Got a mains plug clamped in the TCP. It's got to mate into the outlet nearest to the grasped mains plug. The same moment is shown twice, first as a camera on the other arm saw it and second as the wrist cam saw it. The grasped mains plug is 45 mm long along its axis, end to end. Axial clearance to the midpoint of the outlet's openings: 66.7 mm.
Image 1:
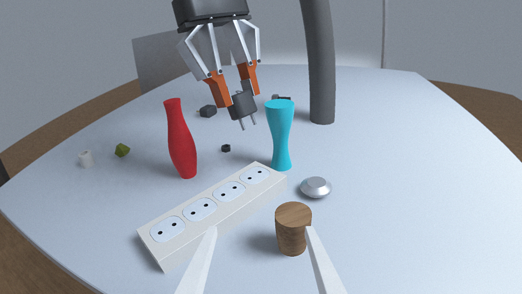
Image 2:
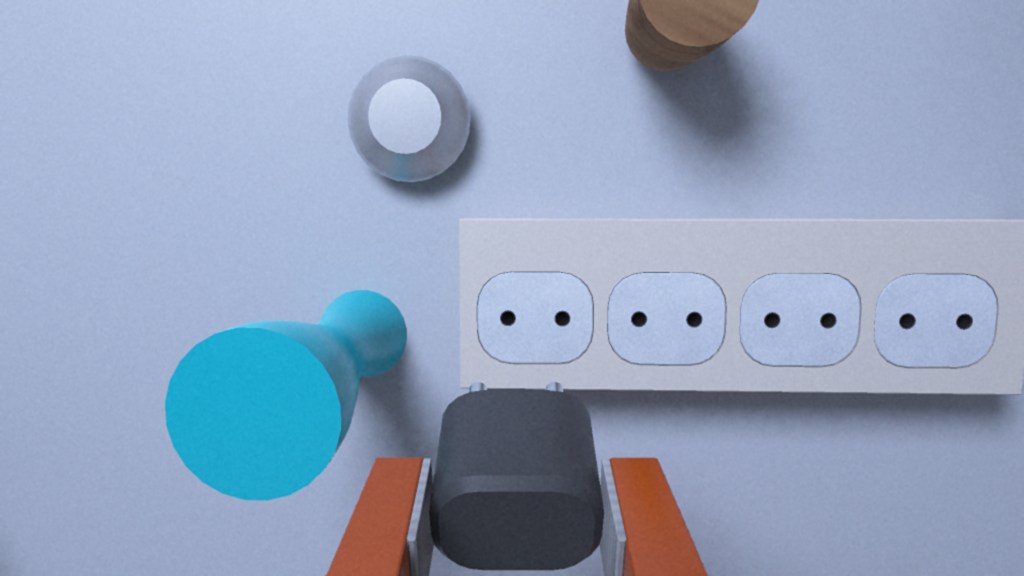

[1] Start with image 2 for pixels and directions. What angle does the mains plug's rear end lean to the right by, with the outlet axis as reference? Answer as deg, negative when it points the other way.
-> 1.5

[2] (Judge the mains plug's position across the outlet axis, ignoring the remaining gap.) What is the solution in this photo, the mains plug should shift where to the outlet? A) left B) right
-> B

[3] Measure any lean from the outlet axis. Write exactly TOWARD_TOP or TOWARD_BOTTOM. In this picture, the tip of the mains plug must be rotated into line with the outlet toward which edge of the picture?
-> TOWARD_BOTTOM

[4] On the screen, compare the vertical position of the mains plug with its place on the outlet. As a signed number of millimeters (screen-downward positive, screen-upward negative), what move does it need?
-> -6.5 mm

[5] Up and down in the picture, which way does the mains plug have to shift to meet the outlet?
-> Up
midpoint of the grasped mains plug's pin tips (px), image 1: x=249, y=127
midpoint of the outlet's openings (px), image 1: x=254, y=175
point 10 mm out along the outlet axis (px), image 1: x=254, y=168
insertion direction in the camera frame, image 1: [0.06, 0.88, 0.48]
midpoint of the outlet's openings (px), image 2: x=535, y=318
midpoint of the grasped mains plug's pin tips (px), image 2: x=516, y=387
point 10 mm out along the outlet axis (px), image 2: x=535, y=323
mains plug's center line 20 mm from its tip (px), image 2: x=516, y=443
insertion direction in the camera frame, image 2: [0.04, -0.12, 0.99]
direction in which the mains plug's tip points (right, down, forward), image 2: [0.01, -0.50, 0.87]
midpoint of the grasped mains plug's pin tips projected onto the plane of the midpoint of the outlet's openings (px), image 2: x=520, y=336
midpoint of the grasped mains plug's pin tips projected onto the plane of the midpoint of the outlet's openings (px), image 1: x=254, y=171
